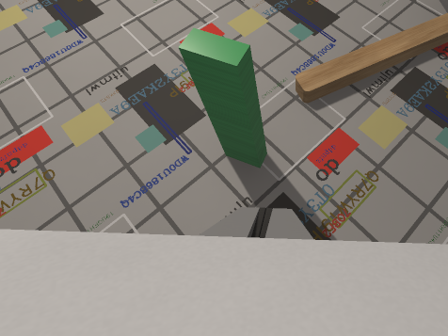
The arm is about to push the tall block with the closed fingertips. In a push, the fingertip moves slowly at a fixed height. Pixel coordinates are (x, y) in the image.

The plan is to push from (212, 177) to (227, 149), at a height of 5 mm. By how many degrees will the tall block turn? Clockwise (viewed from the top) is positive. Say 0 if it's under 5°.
26
